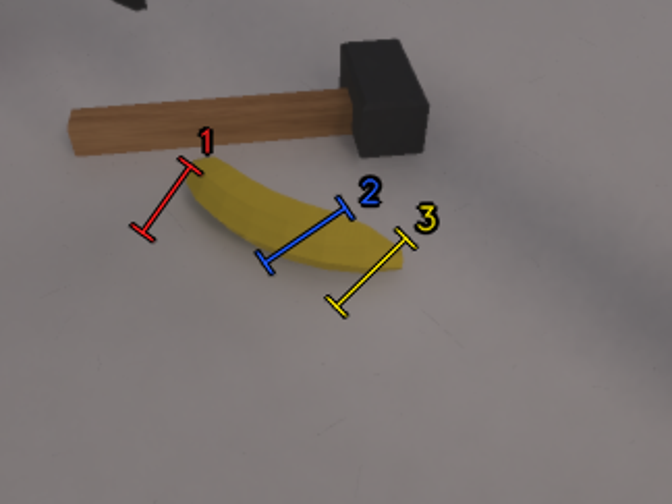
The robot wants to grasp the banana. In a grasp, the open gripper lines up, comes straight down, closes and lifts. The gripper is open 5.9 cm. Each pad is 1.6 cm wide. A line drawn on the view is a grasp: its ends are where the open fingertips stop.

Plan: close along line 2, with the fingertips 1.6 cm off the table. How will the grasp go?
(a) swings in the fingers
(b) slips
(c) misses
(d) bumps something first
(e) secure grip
b
